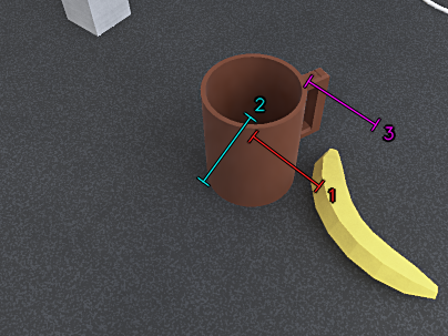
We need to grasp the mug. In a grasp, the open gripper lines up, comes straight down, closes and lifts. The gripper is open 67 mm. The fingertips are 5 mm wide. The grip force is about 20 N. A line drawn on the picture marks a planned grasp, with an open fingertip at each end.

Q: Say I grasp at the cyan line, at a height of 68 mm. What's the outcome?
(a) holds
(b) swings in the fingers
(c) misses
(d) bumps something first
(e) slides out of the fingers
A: a
